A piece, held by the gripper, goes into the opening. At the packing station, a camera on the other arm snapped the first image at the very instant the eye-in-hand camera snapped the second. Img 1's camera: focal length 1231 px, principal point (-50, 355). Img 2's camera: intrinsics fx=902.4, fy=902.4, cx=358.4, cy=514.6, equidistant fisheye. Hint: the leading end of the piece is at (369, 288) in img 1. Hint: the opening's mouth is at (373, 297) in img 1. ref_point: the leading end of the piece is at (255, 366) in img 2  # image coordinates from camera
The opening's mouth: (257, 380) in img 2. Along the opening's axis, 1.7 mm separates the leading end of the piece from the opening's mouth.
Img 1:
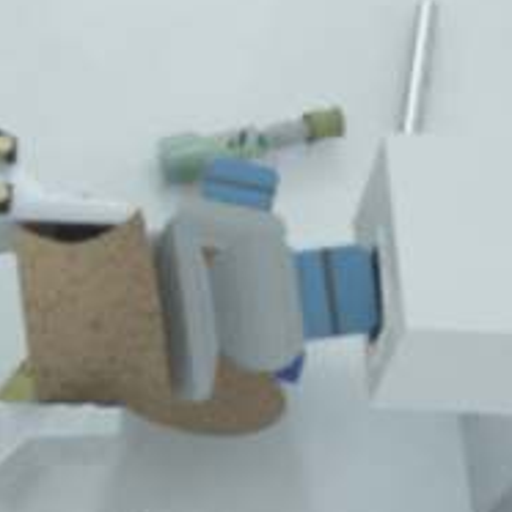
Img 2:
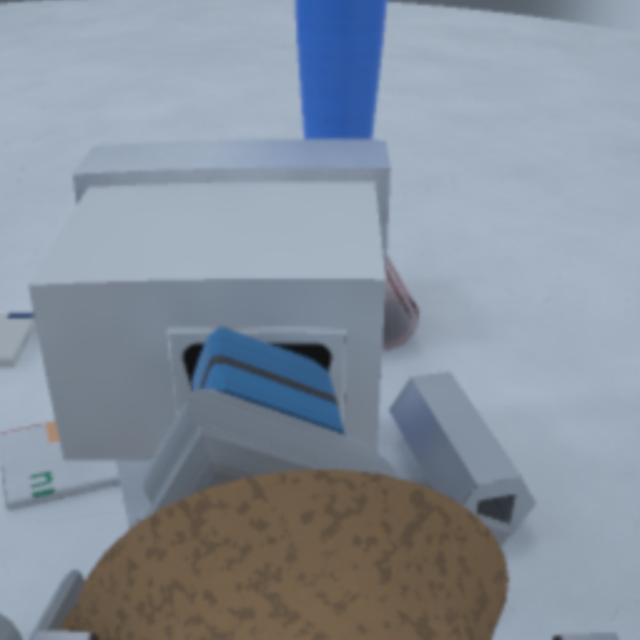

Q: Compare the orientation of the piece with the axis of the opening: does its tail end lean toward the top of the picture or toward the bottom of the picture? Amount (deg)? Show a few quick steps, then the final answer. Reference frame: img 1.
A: Leading end at (369, 288)
50 mm back along its center line: (142, 317)
If it were straight, that would be at (140, 277)
The difference has a component of 39.8 px toward the bottom of the picture
At about 4.43 px/mm, that's 39.8 / 4.43 = 9.0 mm
Its tail end leans asin(9.0 / 50) = 10° that way, so its leading end points toward the top of the picture
So: down, 10°
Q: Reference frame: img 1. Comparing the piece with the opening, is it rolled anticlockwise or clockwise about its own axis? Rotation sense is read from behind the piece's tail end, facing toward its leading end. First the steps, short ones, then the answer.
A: Across its leading end, its midline runs from (364, 251) to (374, 324)
Matched to the opening, that would run from (360, 258) to (378, 318)
So it's rolled about 30° clockwise
So: clockwise
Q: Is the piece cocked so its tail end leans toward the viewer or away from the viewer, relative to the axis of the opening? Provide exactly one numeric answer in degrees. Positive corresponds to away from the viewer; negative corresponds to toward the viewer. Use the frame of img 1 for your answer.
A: -1
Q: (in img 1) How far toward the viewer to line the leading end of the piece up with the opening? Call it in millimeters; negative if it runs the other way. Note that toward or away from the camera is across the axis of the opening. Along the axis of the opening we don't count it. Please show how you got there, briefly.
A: Img 1: leading end at (369, 288), opening at (373, 297)
Img 2: leading end at (255, 366), opening at (257, 380)
Let g be the gap along the axis, d the offset away from img 1's camera, and s the offset downward in img 1
s ≈ -2.0 mm
In img 1 it looks 1.0 mm out along the axis: 0.97 g + 0.22 d = 1.0
In img 2 it looks -1.9 mm out along the axis: 0.55 g + 0.74 d + 0.38 s = -1.9
Solving: g = 1.7 mm, d = -2.8 mm
So: -2.8
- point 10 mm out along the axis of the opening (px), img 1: (327, 295)
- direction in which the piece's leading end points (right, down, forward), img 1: [0.99, -0.13, -0.09]
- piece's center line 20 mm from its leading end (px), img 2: (269, 457)
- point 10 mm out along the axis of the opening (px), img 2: (253, 418)
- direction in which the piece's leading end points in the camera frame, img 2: [-0.18, -0.72, 0.67]
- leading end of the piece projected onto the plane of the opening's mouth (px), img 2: (256, 360)
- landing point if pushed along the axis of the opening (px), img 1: (377, 288)
